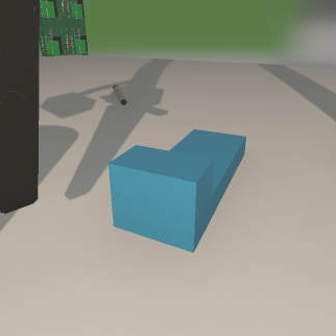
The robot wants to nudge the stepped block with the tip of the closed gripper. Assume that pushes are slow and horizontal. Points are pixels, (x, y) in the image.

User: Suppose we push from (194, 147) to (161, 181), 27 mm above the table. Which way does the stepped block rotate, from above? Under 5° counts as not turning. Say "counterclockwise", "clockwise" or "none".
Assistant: none
